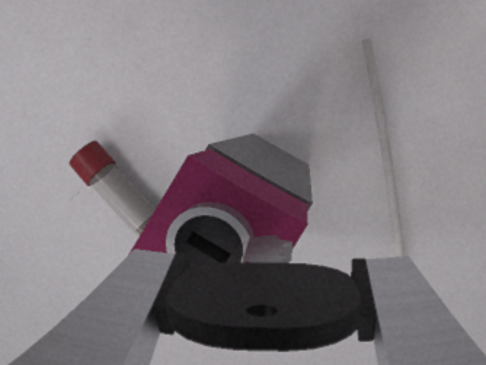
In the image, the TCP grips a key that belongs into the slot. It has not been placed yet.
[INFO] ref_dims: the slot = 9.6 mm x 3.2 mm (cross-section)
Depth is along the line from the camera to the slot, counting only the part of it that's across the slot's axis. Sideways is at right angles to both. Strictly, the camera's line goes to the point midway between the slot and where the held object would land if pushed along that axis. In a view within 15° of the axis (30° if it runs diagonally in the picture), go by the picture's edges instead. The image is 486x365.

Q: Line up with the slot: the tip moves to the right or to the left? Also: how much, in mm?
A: 10.9 mm left

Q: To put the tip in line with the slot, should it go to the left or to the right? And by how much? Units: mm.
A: 10.9 mm left

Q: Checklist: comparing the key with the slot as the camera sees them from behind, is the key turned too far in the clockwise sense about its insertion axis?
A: No

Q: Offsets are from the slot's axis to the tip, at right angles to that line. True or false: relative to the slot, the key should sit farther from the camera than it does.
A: True

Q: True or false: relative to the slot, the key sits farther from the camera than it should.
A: False
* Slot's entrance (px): [208, 247]
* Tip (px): [271, 240]
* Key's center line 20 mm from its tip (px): [268, 271]
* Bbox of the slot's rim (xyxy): [185, 230, 231, 265]

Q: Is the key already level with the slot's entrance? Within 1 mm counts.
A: Yes
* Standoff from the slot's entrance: 0.2 mm
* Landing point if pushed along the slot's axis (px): [271, 240]
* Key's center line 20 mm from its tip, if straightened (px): [263, 269]
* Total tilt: 2°
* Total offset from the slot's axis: 13.6 mm
